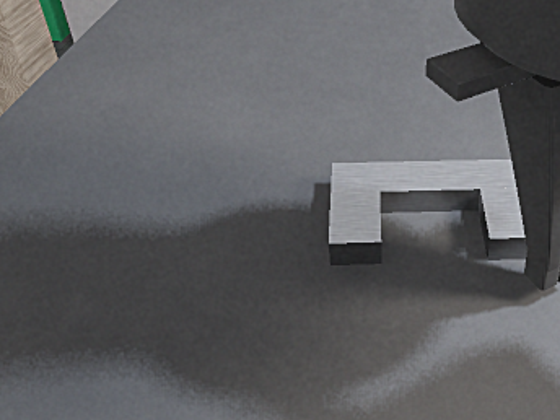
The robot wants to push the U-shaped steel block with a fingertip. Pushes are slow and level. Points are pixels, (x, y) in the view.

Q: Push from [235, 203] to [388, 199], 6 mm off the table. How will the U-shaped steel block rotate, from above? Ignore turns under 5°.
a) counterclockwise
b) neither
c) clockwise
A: b
